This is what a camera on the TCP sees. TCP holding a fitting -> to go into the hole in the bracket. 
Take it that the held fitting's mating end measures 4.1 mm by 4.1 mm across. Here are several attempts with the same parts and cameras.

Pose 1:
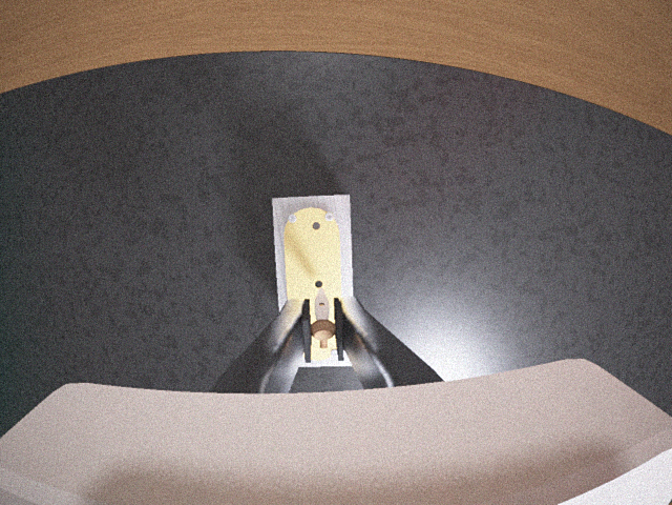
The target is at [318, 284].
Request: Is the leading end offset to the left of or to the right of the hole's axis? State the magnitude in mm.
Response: right, 1.8 mm
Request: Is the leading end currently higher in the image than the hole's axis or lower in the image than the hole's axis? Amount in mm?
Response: lower, 2.1 mm
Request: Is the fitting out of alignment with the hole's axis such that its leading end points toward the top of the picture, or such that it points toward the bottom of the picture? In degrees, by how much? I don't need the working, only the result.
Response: up, 1°
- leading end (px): [321, 291]
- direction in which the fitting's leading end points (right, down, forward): [-0.04, -0.17, 0.98]

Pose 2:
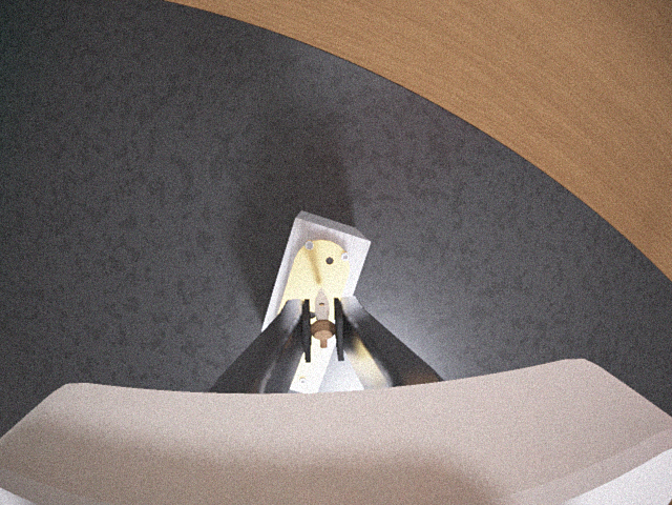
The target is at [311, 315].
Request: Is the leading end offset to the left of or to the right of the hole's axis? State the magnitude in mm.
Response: right, 5.4 mm
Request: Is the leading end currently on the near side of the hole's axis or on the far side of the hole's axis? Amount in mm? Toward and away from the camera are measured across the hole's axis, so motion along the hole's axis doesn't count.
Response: near side, 15.7 mm
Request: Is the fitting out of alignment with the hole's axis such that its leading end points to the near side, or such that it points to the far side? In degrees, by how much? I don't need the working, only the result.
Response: 0°
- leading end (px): [321, 291]
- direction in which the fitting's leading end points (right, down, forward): [-0.04, -0.17, 0.98]

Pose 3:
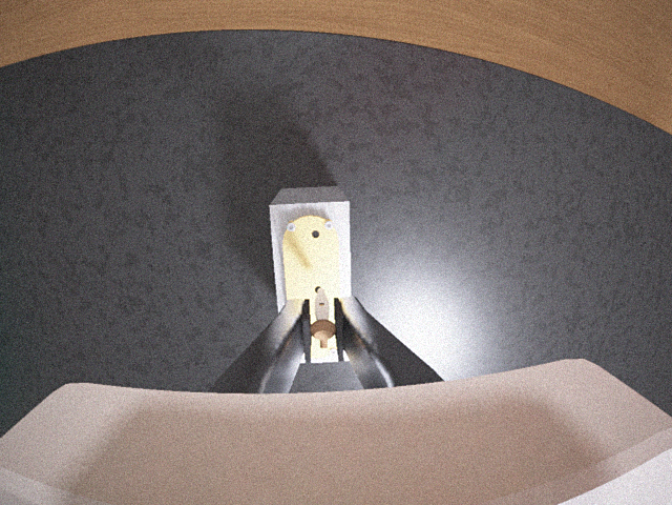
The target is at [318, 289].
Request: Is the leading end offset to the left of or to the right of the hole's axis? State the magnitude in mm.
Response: right, 1.6 mm
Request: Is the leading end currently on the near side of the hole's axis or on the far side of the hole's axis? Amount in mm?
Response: near side, 3.7 mm
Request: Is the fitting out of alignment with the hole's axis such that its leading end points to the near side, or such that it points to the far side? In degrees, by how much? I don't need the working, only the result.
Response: far side, 7°
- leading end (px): [321, 291]
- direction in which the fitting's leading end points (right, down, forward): [-0.04, -0.17, 0.98]

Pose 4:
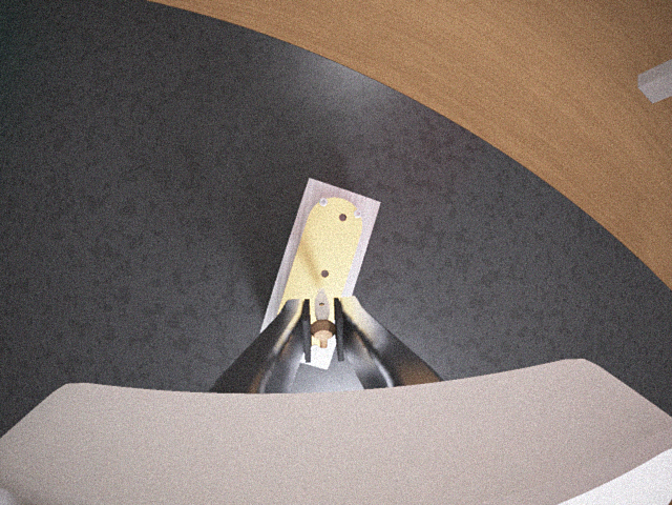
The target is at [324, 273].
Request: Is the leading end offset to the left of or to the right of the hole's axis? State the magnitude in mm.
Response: left, 2.6 mm
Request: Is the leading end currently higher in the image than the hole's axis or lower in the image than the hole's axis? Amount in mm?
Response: lower, 9.6 mm
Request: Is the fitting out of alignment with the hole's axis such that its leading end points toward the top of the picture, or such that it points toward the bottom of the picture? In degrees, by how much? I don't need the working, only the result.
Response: up, 10°
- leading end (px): [321, 291]
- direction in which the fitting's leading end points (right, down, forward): [-0.04, -0.17, 0.98]

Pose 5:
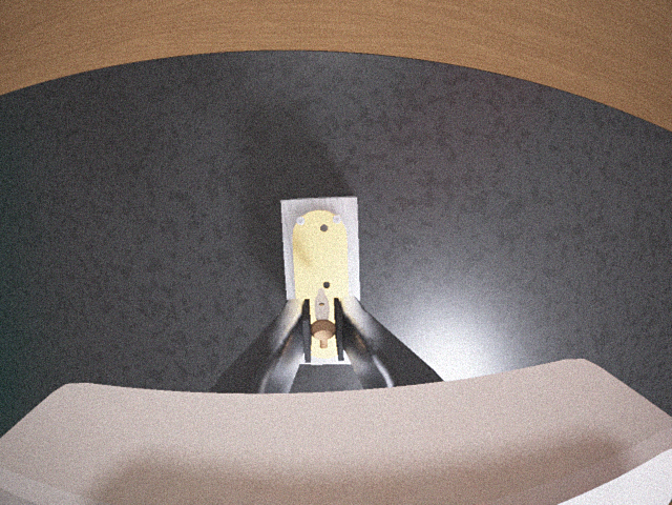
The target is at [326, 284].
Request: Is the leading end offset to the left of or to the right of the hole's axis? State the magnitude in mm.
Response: left, 2.0 mm
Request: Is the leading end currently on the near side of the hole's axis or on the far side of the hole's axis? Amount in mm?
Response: far side, 0.7 mm
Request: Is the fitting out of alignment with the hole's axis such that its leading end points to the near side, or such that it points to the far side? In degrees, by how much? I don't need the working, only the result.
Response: far side, 2°
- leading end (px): [321, 291]
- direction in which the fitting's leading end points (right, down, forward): [-0.04, -0.17, 0.98]

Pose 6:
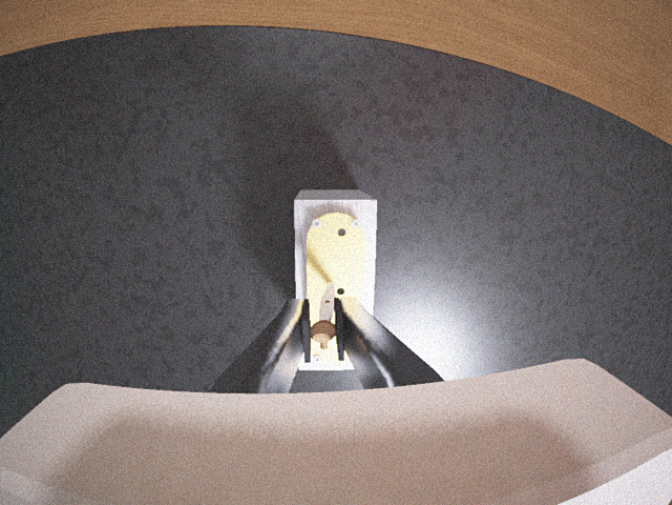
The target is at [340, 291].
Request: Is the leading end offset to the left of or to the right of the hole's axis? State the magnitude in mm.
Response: left, 4.7 mm
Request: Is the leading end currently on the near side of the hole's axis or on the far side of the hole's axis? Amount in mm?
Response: near side, 4.9 mm
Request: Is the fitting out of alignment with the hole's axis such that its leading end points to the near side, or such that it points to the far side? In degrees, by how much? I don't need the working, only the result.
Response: far side, 1°
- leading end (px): [331, 285]
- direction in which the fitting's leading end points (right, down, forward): [0.06, -0.25, 0.97]

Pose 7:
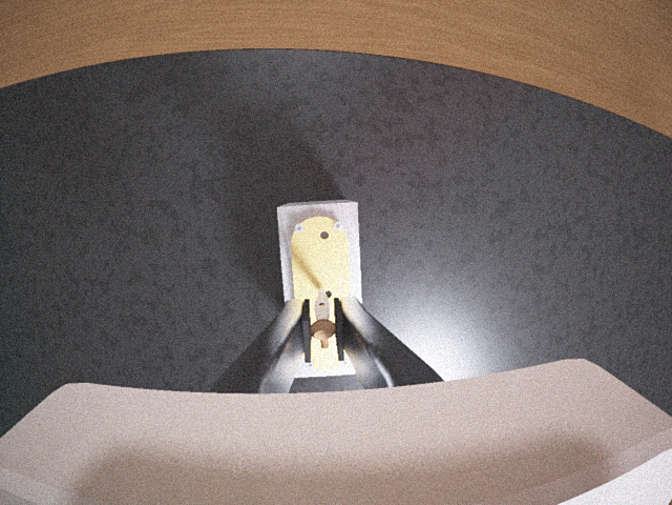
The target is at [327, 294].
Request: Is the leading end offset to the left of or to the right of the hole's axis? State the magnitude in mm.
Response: left, 3.3 mm
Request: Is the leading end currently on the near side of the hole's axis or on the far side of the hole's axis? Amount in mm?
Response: near side, 2.6 mm
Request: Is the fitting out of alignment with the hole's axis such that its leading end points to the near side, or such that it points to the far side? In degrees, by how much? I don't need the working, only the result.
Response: 0°
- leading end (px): [321, 291]
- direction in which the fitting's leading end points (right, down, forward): [-0.03, -0.17, 0.99]

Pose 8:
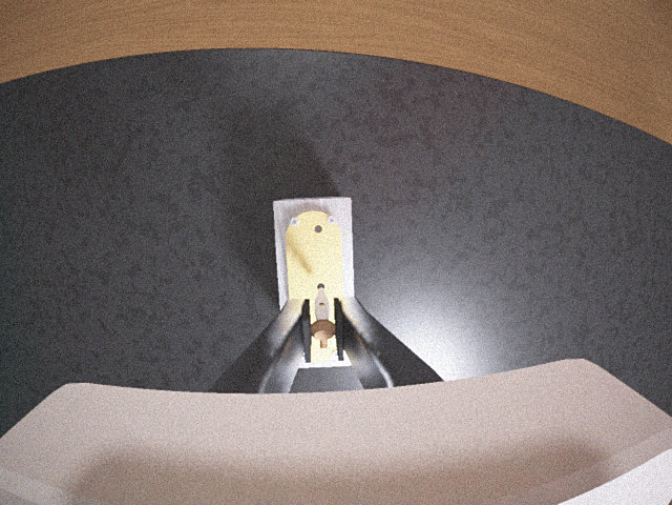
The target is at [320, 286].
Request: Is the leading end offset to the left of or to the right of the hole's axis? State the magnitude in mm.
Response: 0.0 mm
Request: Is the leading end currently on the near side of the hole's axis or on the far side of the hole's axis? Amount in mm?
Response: 0.0 mm
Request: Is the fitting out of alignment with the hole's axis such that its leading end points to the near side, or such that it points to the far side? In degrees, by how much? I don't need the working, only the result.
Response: 0°
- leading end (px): [321, 291]
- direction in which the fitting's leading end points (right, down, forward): [-0.04, -0.17, 0.98]
